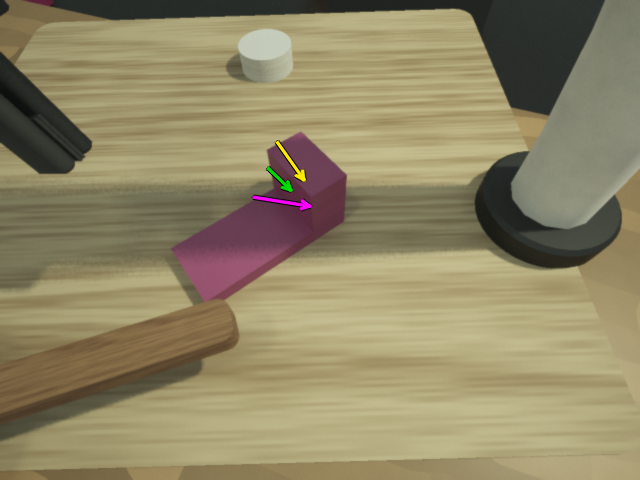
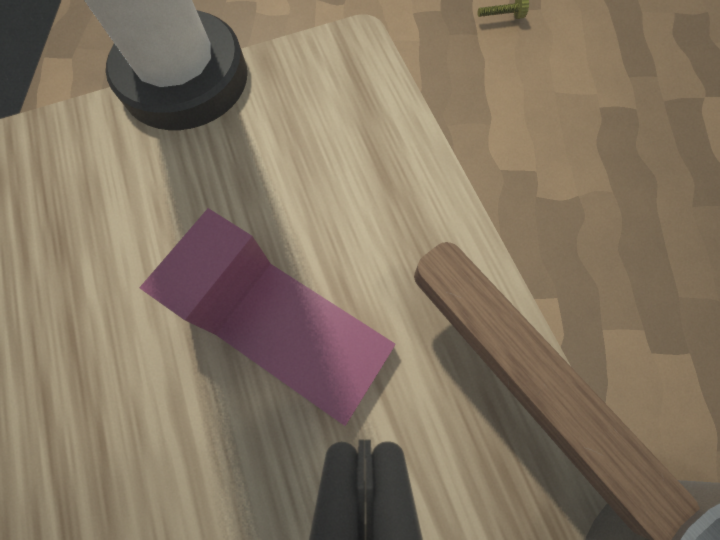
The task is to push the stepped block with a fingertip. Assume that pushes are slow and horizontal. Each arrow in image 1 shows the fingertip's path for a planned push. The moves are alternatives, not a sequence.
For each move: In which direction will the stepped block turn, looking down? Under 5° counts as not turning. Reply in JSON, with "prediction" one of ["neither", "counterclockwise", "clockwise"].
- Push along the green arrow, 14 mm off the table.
{"prediction": "clockwise"}
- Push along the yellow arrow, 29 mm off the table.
{"prediction": "clockwise"}
